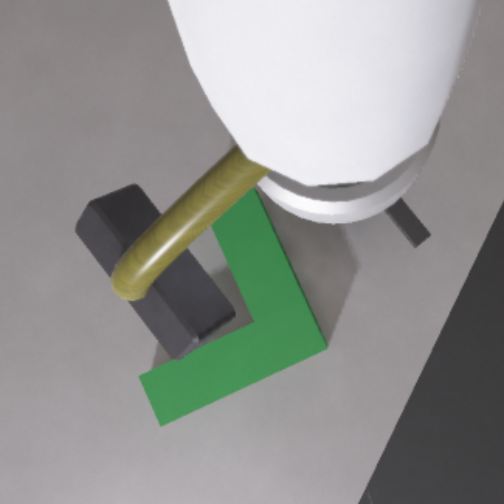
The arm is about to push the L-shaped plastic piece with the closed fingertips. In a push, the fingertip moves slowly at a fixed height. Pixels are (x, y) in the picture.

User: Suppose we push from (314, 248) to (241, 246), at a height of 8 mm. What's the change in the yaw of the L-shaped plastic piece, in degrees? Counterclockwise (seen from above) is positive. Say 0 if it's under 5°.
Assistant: 22
